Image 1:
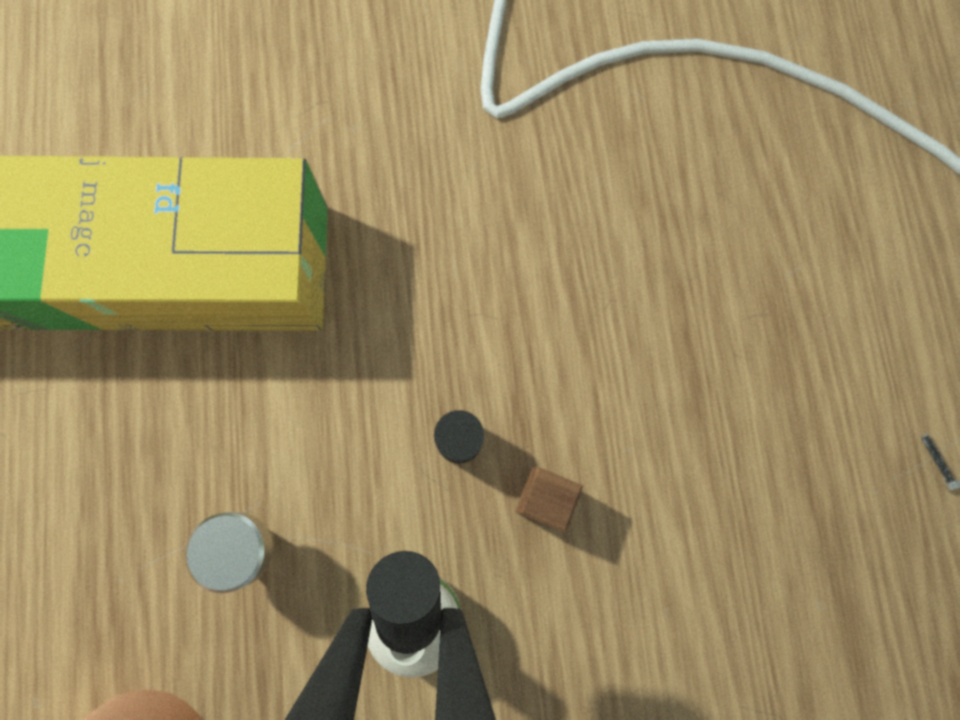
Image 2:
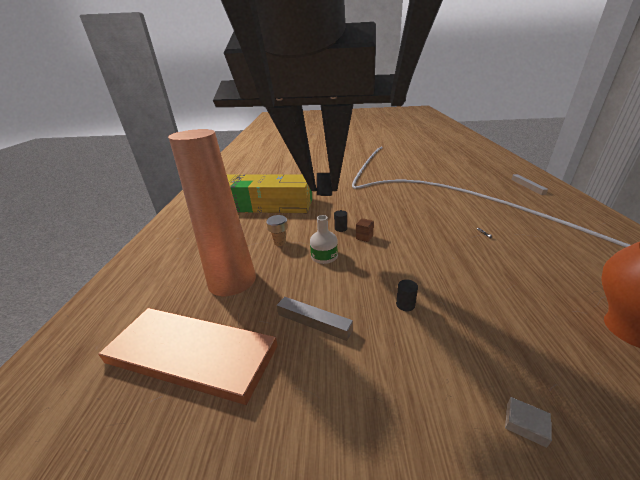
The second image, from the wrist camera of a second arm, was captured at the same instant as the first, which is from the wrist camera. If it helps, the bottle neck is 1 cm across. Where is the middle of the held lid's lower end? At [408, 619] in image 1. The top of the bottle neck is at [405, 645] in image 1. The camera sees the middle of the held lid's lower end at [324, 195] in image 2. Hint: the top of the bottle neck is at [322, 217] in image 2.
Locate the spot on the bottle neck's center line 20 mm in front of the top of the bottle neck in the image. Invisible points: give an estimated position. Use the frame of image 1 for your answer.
[398, 663]

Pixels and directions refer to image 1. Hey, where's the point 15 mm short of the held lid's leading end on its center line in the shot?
[404, 595]

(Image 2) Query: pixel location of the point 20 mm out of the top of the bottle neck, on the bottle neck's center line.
[321, 198]

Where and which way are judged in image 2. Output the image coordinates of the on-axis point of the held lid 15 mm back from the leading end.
[324, 179]

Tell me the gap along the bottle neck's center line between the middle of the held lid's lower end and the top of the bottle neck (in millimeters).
18.5

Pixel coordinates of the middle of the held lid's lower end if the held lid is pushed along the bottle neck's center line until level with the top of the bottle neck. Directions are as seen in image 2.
[325, 213]

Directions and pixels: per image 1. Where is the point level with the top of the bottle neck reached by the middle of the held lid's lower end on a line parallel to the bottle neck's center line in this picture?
[413, 606]

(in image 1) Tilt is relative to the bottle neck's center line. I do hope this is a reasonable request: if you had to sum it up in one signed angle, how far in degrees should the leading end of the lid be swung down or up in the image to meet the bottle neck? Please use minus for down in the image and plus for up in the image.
+27.7°

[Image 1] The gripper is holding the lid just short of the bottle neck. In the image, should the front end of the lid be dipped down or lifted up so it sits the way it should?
up

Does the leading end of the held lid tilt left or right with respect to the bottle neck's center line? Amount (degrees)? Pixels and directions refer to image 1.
0.3° left

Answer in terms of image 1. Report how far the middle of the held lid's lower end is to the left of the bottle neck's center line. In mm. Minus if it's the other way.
-1.8

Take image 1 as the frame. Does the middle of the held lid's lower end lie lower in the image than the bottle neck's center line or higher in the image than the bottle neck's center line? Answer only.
higher

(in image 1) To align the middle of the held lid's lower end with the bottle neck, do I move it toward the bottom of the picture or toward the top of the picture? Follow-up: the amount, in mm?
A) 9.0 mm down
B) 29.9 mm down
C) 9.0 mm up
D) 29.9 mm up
A

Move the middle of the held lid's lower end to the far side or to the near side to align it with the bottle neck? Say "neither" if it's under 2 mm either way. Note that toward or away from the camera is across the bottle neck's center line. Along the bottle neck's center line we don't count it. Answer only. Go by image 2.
near side

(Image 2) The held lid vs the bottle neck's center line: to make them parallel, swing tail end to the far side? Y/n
no

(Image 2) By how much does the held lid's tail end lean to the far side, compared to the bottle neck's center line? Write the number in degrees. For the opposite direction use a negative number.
+27.4
